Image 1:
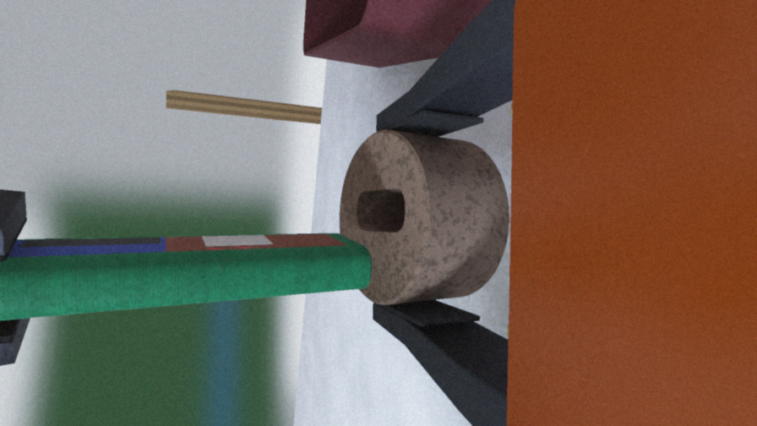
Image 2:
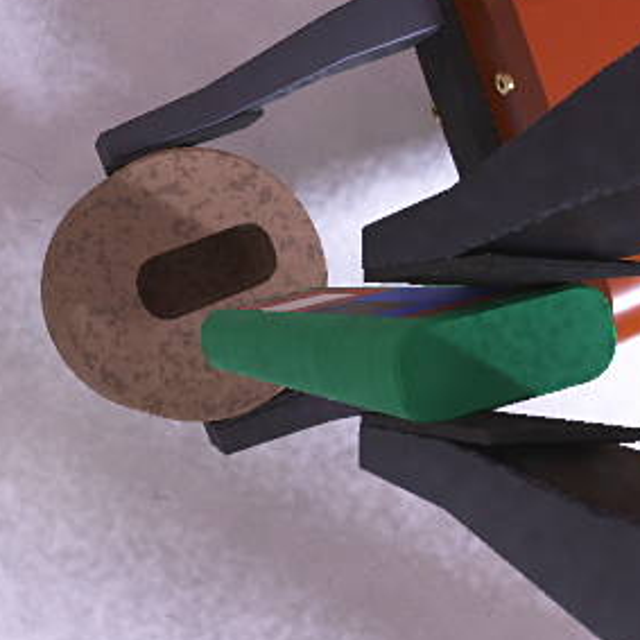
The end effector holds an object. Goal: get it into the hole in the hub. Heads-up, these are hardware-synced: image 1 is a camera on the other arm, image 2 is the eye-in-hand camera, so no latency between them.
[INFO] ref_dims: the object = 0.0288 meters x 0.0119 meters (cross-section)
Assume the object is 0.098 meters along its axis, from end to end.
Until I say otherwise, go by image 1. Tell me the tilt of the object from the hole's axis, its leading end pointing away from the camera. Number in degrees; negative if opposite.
-3.1

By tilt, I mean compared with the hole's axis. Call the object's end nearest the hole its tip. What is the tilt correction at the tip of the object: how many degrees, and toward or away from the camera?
3.1° away from the camera

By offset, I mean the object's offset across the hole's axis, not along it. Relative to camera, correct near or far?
Far

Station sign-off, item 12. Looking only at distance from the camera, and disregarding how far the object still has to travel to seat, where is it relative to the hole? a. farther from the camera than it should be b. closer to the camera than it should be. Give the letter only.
b

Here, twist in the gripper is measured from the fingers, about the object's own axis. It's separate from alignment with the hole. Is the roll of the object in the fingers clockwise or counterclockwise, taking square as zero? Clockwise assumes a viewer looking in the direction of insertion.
Counterclockwise

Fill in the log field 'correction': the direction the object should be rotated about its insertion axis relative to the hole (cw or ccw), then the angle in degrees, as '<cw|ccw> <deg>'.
ccw 8.1

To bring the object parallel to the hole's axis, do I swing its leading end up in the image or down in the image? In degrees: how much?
Down, 1.0 degrees

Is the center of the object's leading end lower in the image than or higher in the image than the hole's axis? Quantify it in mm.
Lower, 14.6 mm
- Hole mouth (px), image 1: (378, 210)
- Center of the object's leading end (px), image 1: (350, 258)
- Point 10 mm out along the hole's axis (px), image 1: (350, 209)
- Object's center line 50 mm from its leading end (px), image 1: (161, 268)
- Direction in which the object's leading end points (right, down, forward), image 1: [0.89, 0.00, 0.45]
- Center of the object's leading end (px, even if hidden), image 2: (271, 328)
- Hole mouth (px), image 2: (208, 270)
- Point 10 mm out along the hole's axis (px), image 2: (222, 267)
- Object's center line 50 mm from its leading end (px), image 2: (361, 337)
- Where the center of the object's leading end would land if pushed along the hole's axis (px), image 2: (252, 328)
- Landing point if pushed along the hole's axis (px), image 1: (384, 257)
